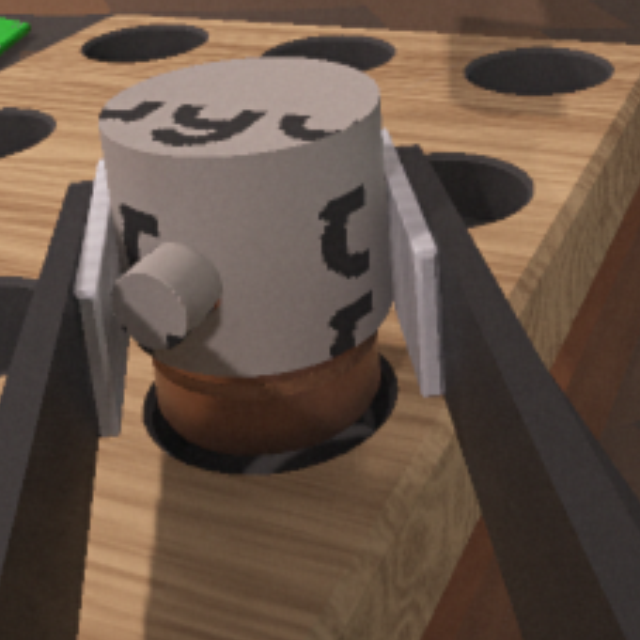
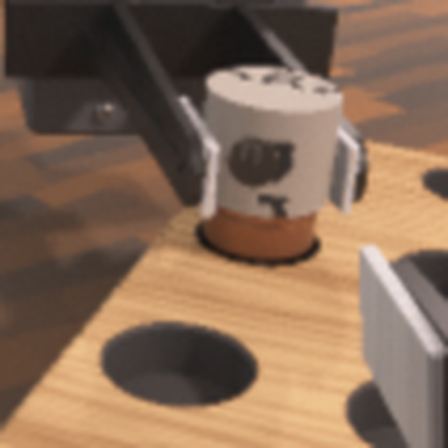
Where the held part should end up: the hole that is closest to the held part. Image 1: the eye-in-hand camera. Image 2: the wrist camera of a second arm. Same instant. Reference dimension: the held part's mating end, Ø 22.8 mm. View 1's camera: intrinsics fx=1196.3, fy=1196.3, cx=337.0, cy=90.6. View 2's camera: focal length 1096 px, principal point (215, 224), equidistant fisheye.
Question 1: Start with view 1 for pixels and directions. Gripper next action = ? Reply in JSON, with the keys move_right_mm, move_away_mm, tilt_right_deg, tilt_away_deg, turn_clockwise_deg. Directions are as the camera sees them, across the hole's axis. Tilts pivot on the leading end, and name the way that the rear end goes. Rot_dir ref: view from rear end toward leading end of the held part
{"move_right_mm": 0.0, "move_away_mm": 0.0, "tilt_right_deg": 0, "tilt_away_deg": 0, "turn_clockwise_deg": 0}
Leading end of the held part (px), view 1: (270, 389)
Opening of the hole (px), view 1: (270, 393)
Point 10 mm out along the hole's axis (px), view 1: (261, 307)
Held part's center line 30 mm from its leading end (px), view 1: (241, 116)
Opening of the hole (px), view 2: (257, 237)
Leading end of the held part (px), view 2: (257, 235)
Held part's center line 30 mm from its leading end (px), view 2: (274, 95)
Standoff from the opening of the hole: 0 mm
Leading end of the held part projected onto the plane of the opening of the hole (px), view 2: (257, 237)
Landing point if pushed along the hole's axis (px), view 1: (270, 393)
